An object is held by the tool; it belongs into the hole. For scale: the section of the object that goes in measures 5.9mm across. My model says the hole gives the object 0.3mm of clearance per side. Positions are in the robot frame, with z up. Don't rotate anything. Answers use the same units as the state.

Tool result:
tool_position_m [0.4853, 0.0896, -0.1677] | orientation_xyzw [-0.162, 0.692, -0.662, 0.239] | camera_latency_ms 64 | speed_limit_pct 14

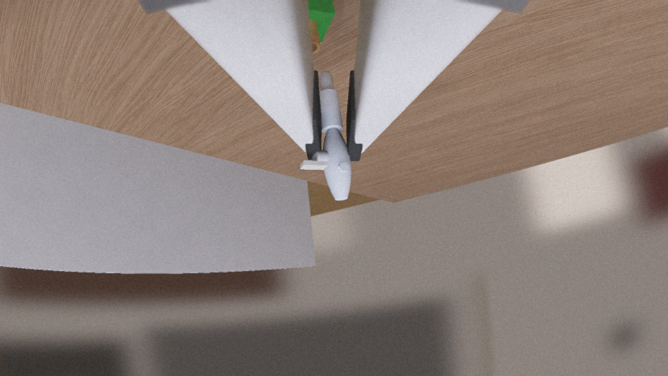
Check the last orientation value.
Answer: [-0.162, 0.692, -0.662, 0.239]

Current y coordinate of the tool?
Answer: 0.0896 m

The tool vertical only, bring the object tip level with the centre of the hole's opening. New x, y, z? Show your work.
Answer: Now at [0.4853, 0.0896, -0.1677]
Move by [0.0000, 0.0000, -0.0117]
x: 0.4853 + 0.0000 = 0.4853
y: 0.0896 + 0.0000 = 0.0896
z: -0.1677 - 0.0117 = -0.1794
Final answer: [0.4853, 0.0896, -0.1794]

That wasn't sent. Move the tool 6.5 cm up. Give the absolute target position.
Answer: [0.4853, 0.0896, -0.1027]
